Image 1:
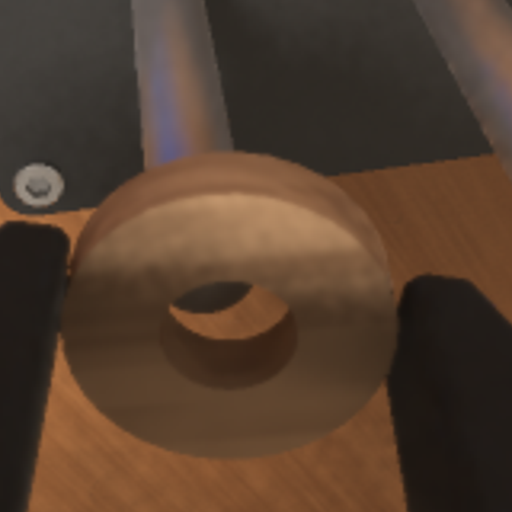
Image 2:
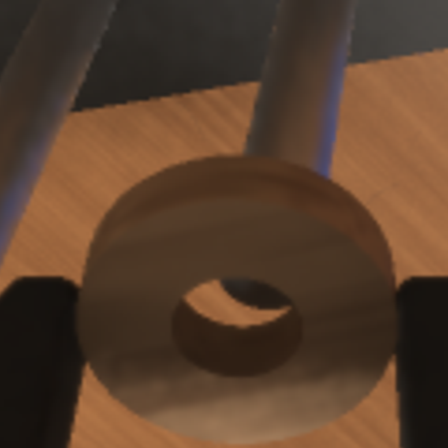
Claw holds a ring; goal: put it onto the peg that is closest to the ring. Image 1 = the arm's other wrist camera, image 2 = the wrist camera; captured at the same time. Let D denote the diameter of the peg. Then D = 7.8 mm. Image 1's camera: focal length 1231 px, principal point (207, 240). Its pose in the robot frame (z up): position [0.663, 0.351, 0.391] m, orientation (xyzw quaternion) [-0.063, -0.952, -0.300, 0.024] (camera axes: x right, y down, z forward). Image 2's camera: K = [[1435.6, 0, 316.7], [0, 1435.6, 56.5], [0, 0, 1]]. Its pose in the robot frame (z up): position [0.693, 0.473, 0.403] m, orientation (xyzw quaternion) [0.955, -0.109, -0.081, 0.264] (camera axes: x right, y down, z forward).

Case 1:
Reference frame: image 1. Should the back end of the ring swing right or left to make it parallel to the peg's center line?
right

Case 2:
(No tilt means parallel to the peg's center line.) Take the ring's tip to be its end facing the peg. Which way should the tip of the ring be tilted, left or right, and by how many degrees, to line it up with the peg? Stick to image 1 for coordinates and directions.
Left, 5 degrees

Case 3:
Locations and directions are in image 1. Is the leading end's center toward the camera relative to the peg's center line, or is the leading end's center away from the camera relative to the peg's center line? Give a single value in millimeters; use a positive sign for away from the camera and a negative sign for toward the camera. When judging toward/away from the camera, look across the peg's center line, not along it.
0.8

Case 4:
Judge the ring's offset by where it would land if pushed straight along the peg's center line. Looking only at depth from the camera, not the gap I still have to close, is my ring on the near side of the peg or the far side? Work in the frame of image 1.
It's on the far side.

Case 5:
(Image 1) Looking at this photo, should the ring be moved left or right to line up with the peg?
It should be moved left.
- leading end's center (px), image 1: (228, 288)
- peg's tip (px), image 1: (205, 273)
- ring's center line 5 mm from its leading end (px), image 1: (228, 330)
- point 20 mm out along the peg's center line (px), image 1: (232, 465)
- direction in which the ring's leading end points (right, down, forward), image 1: [0.01, -0.56, 0.83]
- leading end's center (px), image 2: (240, 278)
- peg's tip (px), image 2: (264, 272)
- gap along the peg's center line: 1.3 mm
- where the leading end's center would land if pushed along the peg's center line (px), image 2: (243, 267)
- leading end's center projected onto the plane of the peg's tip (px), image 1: (227, 278)
